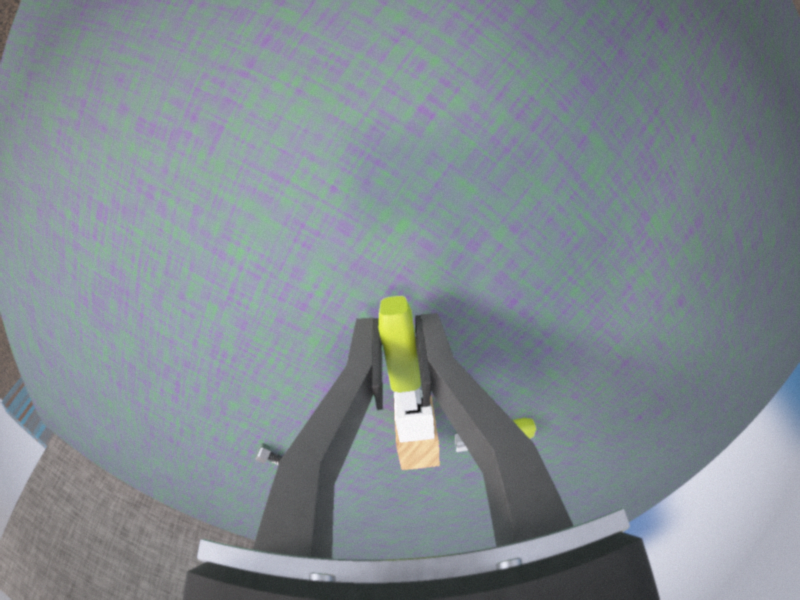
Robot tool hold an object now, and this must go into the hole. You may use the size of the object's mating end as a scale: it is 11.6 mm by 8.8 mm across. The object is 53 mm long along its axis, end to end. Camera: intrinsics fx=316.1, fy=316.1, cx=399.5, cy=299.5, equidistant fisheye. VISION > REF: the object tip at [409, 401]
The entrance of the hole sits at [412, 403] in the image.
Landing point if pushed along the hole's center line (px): [409, 404]
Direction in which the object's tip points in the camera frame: [0.12, 0.85, 0.51]
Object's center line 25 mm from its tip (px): [402, 362]
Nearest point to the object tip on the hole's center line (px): [412, 400]
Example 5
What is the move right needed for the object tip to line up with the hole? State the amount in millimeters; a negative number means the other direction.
+1.6
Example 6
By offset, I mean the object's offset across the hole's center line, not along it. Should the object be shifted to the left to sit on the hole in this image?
No
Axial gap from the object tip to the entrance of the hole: 2.3 mm
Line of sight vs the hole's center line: 40 deg
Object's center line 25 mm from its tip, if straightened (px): [403, 362]
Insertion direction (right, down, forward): [0.11, 0.85, 0.51]
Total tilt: 1 deg
